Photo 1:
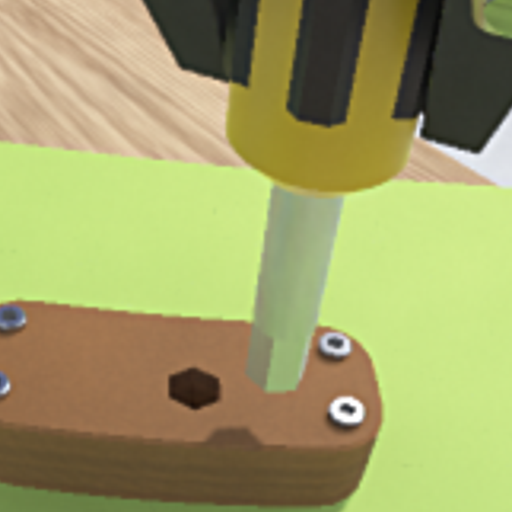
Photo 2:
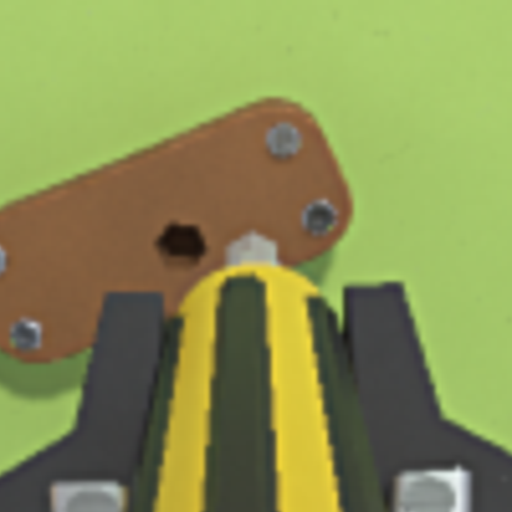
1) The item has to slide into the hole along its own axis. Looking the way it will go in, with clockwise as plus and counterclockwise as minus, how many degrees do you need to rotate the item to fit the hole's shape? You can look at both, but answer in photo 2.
-22.2°
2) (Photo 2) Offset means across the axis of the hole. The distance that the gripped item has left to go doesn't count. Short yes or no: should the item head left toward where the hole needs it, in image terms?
Yes
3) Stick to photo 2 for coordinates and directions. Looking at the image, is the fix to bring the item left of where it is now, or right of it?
The fix is to bring it left.
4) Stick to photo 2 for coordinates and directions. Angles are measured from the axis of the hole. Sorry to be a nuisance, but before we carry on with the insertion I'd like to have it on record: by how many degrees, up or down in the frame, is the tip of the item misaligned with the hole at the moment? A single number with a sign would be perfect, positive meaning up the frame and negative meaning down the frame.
+2.7°
